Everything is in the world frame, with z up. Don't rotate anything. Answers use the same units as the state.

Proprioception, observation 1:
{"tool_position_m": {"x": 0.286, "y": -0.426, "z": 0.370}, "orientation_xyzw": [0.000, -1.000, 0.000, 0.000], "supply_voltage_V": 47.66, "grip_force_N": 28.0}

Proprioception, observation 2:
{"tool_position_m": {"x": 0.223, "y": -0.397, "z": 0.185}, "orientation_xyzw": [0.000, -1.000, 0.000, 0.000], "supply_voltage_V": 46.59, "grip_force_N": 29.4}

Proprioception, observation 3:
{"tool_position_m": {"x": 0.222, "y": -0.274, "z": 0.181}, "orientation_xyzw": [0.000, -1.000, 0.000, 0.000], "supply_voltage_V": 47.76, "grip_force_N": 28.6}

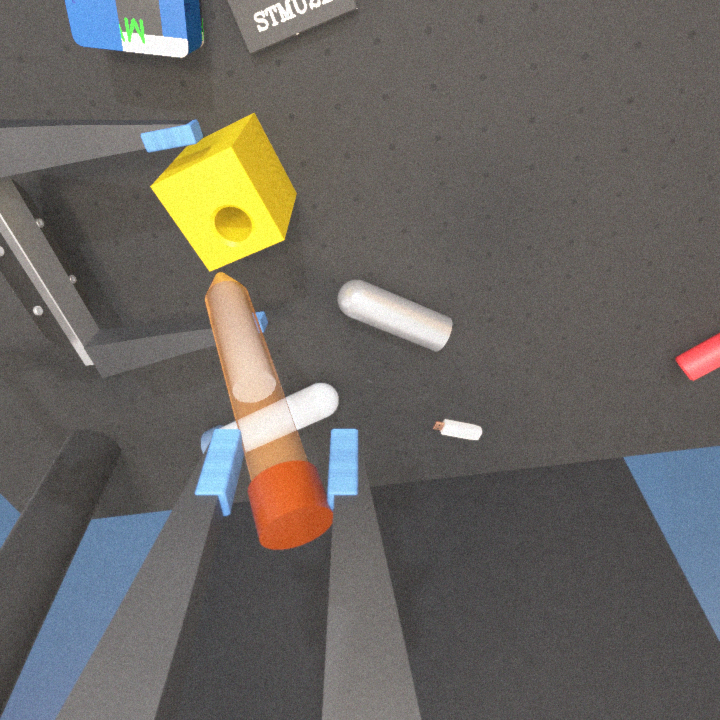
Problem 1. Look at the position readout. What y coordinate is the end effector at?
-0.274
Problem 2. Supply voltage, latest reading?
47.76 V
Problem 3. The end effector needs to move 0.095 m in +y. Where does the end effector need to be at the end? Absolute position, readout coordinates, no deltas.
{"x": 0.222, "y": -0.179, "z": 0.181}
